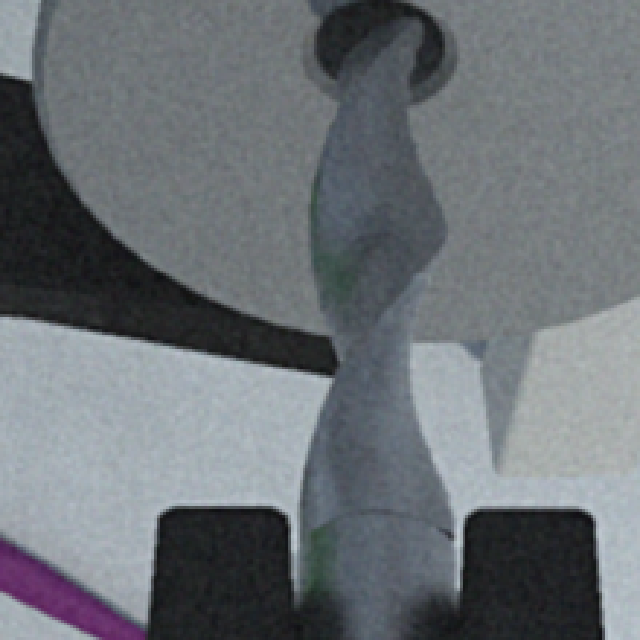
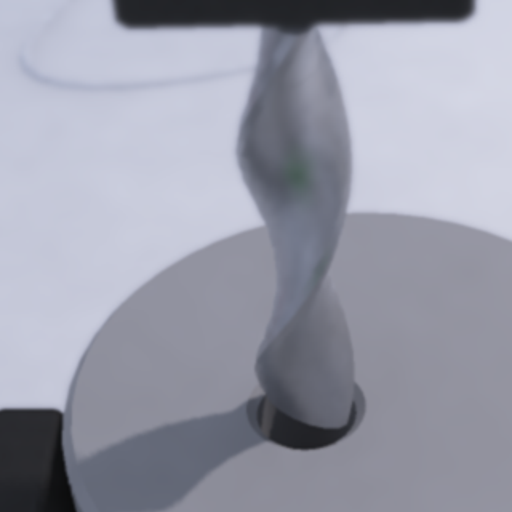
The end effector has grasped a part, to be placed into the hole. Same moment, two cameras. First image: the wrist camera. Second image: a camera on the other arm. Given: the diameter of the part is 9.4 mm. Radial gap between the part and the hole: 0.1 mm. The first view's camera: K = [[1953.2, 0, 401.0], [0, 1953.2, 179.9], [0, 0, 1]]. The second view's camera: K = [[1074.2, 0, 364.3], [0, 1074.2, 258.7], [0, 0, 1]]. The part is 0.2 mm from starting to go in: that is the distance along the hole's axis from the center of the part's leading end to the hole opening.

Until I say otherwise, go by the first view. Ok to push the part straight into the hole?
Yes. It's lined up and straight, so push it straight in.
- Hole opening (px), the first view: [379, 55]
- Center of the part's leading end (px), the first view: [379, 57]
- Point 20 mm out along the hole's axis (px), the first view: [378, 265]
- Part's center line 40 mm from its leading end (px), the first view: [376, 526]
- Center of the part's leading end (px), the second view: [306, 404]
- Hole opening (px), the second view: [306, 405]
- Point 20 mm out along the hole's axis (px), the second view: [298, 240]
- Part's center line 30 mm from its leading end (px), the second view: [293, 138]
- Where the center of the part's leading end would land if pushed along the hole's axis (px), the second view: [306, 405]
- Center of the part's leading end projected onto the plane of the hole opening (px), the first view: [379, 55]
